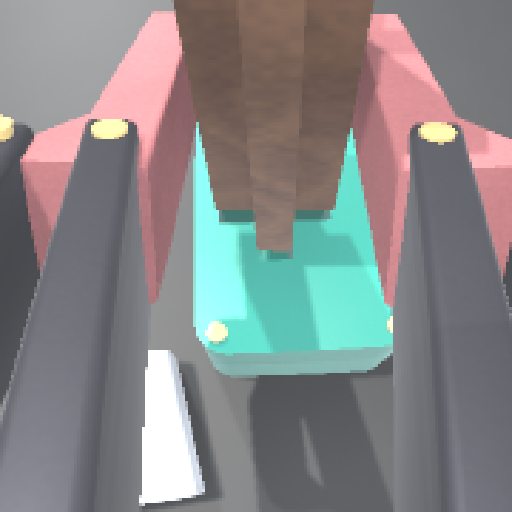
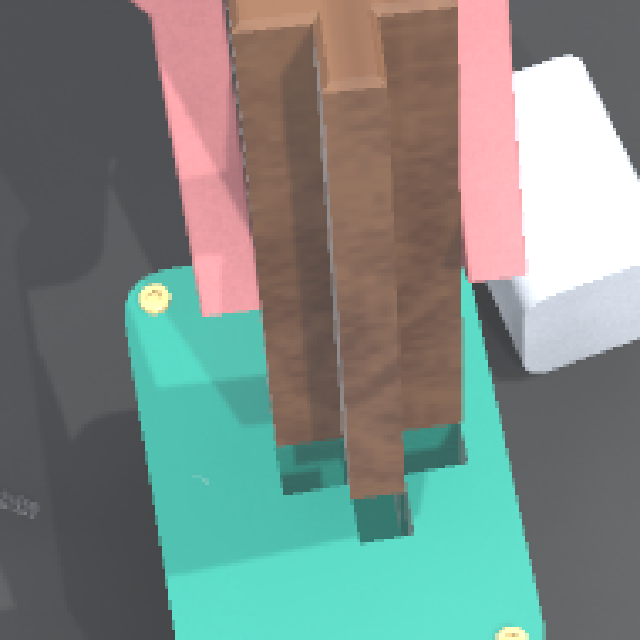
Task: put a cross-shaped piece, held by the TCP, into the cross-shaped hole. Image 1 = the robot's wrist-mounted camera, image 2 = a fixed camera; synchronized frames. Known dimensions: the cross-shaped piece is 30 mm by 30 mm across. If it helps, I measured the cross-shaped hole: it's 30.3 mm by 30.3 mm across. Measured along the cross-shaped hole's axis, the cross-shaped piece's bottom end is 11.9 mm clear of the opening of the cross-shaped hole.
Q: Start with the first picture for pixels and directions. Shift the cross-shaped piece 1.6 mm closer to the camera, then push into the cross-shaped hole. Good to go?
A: Not yet. That move goes the wrong way. Turn the cross-shaped piece 2.9 degrees counterclockwise, as seen from its top. Shift the cross-shaped piece 1.6 mm farther from the camera. Then guide it straight in.
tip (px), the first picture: (275, 196)
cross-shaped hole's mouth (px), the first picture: (274, 206)
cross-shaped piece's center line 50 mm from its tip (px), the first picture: (274, 105)
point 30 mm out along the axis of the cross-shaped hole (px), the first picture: (275, 163)
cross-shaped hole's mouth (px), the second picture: (371, 454)
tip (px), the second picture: (366, 413)
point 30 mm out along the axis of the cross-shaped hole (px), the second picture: (364, 370)
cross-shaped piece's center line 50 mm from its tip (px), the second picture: (357, 267)
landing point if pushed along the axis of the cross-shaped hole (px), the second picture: (369, 446)
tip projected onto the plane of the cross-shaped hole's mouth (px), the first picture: (274, 211)
